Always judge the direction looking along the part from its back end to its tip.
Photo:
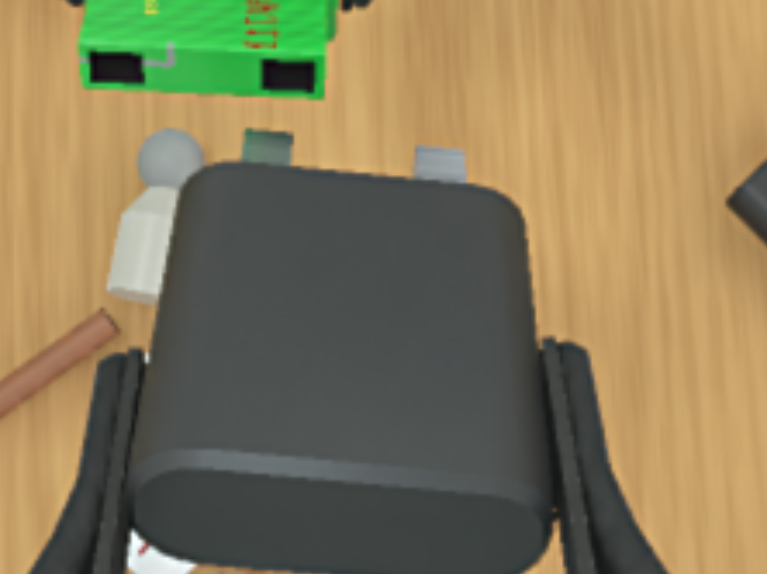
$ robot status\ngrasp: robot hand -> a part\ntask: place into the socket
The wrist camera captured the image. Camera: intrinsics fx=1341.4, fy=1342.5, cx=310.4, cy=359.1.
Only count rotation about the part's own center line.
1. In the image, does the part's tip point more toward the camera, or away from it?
away

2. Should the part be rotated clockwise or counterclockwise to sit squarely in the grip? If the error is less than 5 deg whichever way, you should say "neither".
counterclockwise
